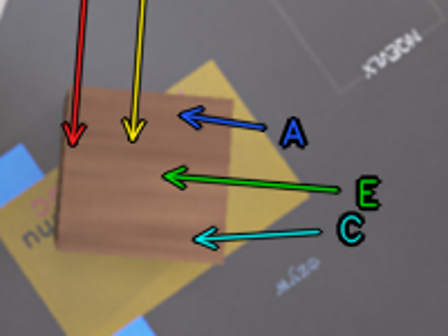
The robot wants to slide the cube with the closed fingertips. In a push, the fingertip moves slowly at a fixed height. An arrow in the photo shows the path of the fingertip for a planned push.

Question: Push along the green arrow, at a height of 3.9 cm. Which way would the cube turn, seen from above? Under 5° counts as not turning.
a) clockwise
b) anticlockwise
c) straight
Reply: c

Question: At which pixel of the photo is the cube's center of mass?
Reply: (135, 174)

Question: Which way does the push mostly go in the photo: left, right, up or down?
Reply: left
